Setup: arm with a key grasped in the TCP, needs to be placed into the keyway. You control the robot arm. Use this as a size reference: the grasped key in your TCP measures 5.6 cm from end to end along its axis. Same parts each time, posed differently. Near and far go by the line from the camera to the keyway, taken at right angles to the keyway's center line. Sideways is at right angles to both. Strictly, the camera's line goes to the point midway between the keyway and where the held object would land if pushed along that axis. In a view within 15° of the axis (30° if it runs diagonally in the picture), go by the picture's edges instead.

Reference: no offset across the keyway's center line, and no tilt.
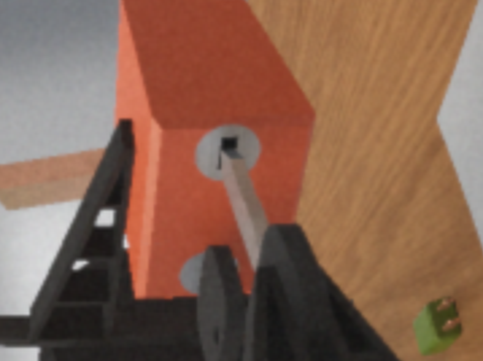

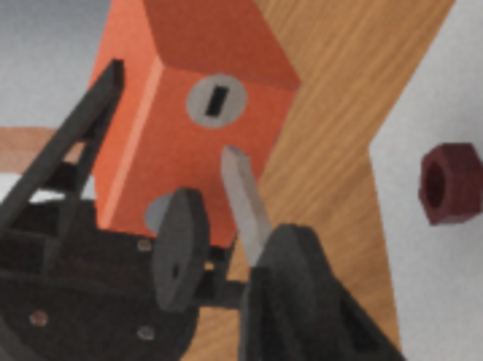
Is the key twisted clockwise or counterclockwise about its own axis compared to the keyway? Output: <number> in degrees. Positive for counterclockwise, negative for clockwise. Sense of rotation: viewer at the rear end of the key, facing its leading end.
1
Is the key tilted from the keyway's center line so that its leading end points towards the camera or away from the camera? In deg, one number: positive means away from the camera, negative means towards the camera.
0
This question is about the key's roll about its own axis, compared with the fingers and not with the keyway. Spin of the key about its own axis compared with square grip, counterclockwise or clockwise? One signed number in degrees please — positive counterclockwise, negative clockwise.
-11
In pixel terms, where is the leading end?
(230, 150)
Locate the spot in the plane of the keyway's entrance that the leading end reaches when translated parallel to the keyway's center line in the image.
(214, 107)
